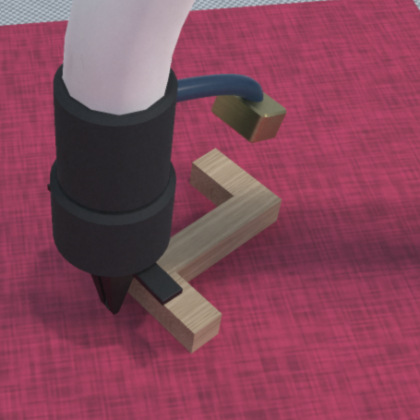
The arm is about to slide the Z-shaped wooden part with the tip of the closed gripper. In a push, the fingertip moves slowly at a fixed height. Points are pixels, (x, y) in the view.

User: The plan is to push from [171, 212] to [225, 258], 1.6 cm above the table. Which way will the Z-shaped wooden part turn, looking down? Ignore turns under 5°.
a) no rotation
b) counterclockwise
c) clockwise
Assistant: a
